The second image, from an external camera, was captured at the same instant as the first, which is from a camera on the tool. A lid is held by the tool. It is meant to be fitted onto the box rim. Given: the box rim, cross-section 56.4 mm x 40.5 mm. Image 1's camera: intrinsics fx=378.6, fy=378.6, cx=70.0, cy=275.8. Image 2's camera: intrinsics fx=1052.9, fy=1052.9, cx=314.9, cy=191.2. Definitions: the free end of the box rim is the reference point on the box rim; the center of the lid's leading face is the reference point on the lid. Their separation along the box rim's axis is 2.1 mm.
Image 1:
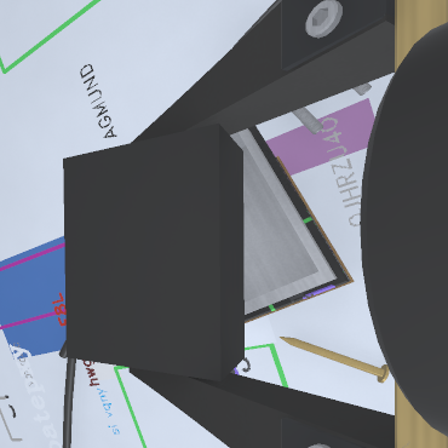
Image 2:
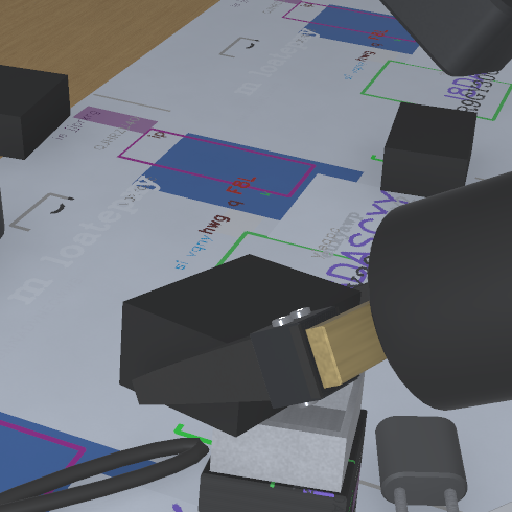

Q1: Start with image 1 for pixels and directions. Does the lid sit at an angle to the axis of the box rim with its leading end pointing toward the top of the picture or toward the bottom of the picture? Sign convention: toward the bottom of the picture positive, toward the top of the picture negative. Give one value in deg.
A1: -1
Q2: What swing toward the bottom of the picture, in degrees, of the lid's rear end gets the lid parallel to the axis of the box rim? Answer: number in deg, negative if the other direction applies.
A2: -1
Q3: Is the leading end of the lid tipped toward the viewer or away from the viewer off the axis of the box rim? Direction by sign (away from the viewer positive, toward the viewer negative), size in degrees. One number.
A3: 1
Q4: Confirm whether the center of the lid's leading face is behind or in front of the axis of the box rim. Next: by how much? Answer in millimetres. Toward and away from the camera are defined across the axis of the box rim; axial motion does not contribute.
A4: behind, 13 mm
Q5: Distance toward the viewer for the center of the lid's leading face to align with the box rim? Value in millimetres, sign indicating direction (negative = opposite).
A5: 13
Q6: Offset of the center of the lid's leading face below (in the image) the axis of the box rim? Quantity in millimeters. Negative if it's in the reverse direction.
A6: 13
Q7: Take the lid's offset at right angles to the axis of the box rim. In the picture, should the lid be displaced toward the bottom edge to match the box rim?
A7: No
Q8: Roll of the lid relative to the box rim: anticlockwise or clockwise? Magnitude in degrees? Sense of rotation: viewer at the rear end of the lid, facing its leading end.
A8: clockwise, 26°
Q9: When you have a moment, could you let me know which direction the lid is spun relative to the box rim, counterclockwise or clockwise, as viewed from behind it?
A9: Clockwise
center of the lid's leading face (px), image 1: (169,257)
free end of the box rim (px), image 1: (218,226)
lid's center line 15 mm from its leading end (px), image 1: (151,256)
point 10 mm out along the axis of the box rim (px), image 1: (209,223)
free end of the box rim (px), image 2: (295,388)
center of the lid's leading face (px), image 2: (240,376)
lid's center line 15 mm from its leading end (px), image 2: (243,334)
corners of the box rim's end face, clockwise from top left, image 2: (252,346), (365,363), (346,438), (213,417)
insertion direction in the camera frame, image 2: [-0.09, 0.96, 0.25]
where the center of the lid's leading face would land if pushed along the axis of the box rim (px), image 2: (239,382)
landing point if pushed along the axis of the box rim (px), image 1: (171,257)
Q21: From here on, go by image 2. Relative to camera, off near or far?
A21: Far
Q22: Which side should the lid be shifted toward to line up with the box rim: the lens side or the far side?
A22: the lens side
